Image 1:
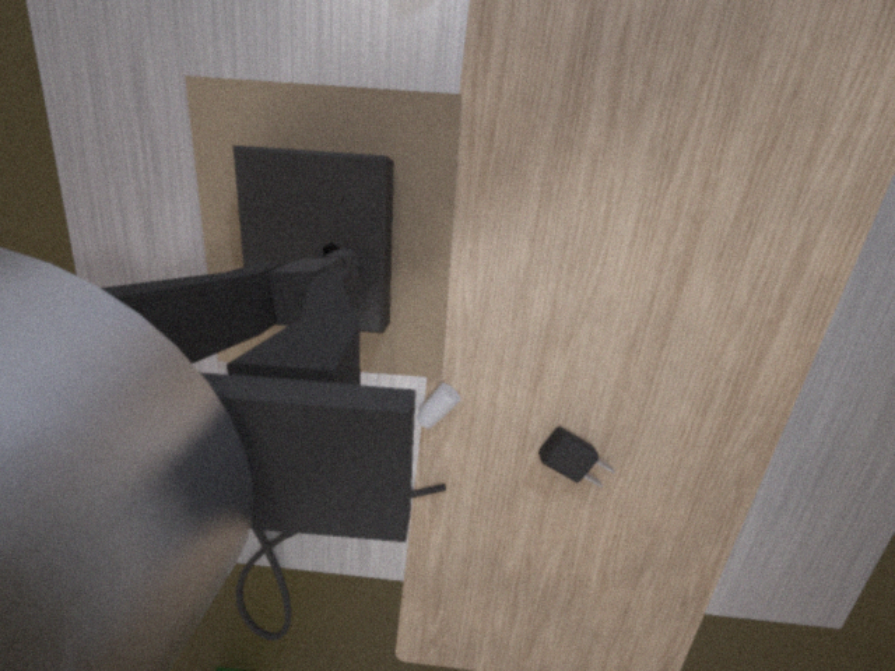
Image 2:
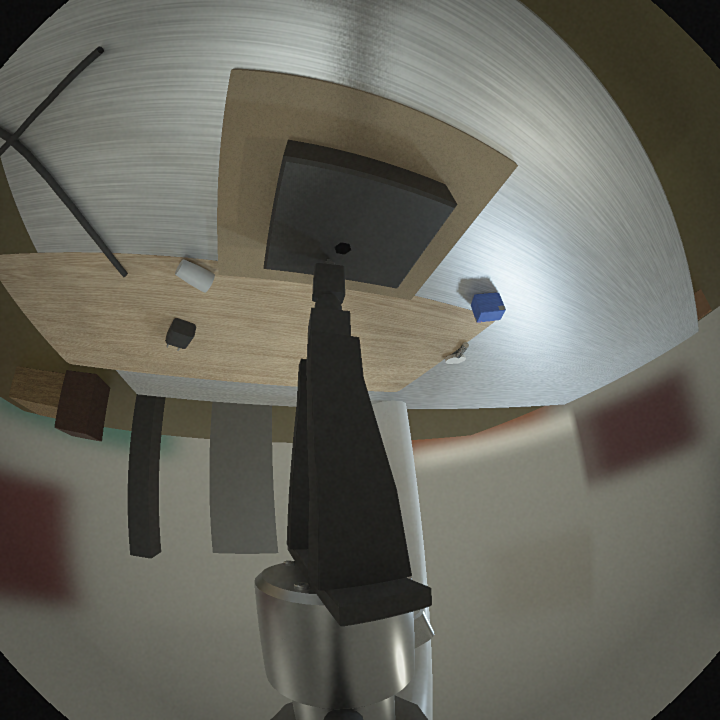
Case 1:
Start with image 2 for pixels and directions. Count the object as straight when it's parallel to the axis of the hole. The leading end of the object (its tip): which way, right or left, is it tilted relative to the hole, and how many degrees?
Right, 2.3°
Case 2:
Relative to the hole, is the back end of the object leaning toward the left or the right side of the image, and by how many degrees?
Toward the left side, 2.3 degrees
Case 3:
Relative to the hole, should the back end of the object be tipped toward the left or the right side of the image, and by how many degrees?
Toward the right side, 2.3 degrees
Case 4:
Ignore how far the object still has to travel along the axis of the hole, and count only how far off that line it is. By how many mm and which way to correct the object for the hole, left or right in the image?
8.1 mm right
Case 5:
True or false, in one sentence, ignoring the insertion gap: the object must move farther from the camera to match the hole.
False, it must not move farther from the camera.
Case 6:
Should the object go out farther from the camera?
No
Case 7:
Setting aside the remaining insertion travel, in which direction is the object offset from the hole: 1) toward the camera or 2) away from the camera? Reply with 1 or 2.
2
